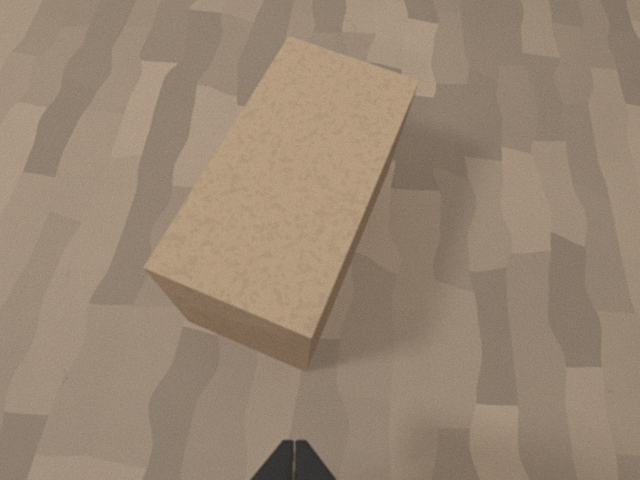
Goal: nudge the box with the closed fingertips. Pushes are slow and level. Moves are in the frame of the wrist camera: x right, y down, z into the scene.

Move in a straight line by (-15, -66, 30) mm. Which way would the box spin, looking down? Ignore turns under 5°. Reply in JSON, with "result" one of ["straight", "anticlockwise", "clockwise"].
{"result": "clockwise"}

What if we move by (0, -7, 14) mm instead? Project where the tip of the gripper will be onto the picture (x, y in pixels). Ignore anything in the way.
(296, 414)
